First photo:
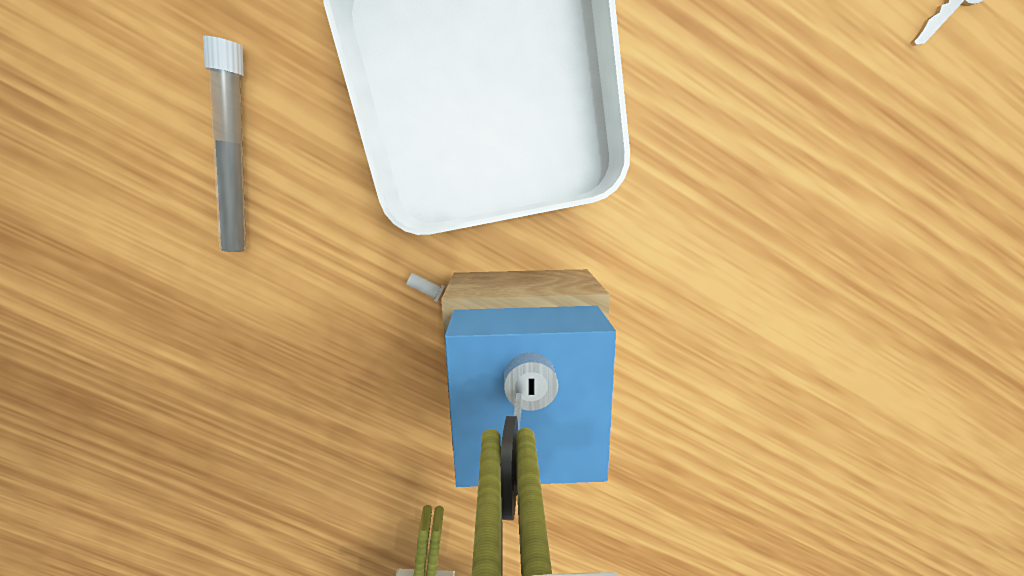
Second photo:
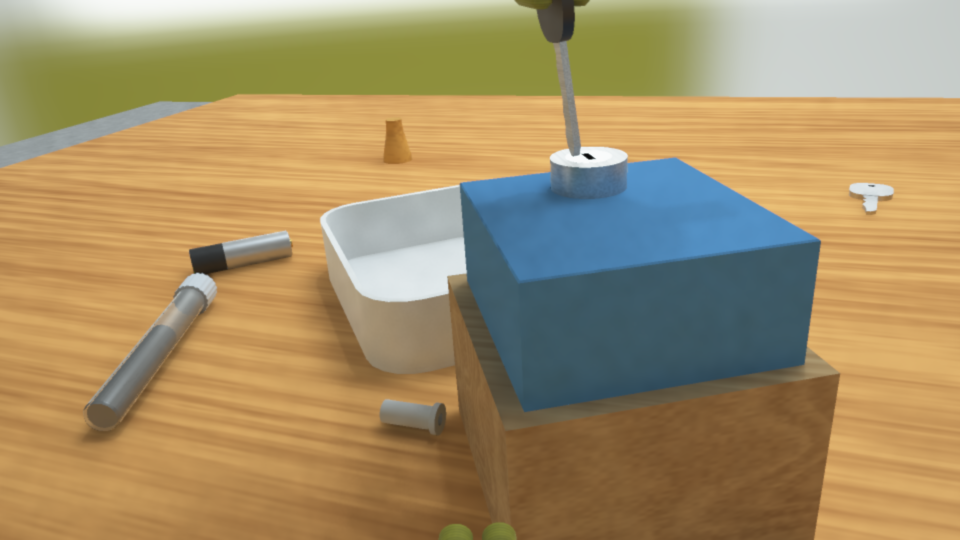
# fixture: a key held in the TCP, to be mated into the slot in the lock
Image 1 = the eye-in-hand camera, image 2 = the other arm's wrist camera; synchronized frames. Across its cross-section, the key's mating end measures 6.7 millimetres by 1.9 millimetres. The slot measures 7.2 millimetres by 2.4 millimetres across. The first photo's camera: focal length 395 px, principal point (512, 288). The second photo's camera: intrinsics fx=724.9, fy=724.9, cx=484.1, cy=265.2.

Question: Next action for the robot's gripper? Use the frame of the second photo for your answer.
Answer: Swing the key's back end 7 degrees to the right and 3 degrees nearer to the camera, pivoting on its tip. Move the key 3.5 mm to the right and 4.4 mm further from the camera. Then guide it straight in.
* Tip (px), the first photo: (519, 396)
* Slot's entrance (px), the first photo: (531, 386)
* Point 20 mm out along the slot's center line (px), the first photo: (535, 417)
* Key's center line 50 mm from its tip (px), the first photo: (507, 483)
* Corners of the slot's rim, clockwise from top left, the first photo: (528, 378), (534, 378), (534, 395), (528, 395)
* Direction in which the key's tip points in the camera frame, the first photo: [0.08, -0.20, 0.98]
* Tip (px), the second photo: (575, 155)
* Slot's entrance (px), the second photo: (588, 156)
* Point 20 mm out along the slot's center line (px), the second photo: (588, 82)
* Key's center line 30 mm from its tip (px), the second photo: (558, 41)
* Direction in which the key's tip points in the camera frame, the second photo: [0.18, 0.92, 0.33]
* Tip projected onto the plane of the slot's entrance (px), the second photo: (575, 161)
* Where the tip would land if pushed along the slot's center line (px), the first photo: (519, 394)
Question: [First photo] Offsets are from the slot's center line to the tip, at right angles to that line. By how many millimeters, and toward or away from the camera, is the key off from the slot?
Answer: 2.6 mm away from the camera.
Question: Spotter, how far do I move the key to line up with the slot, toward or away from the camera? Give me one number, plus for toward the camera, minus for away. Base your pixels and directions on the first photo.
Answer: +2.6 mm
